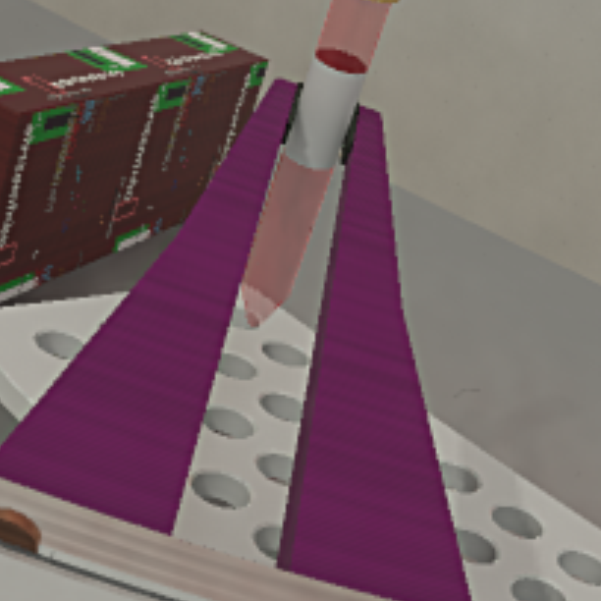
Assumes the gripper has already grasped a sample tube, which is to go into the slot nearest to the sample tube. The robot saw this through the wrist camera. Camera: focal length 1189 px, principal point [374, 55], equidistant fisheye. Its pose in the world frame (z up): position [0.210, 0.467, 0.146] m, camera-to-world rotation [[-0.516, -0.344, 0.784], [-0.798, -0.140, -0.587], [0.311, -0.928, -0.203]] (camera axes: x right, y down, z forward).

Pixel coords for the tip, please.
[253, 323]

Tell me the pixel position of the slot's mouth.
[227, 420]

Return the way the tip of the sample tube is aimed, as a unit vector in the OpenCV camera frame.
[-0.31, 0.89, 0.34]

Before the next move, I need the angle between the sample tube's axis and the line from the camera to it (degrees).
56.1°

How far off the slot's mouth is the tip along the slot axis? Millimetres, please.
22 mm

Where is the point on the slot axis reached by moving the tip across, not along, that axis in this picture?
[261, 317]

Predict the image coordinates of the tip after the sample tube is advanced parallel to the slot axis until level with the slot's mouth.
[219, 428]

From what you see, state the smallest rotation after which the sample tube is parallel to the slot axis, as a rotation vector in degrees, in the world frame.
[4, 7, 0]

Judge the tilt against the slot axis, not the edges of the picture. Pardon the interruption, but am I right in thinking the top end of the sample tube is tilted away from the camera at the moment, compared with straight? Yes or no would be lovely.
No

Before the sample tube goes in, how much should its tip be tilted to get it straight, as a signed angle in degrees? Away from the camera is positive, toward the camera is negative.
-8.1°

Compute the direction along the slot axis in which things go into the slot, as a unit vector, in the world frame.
[0.00, 0.00, -1.00]

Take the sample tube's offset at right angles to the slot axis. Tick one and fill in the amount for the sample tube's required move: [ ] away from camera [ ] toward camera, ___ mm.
Away from camera, 3 mm

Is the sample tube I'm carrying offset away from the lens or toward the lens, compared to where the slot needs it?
It's offset toward the lens.

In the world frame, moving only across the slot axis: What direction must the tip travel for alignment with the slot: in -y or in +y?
-y

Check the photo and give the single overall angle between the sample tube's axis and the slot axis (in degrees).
8.1°
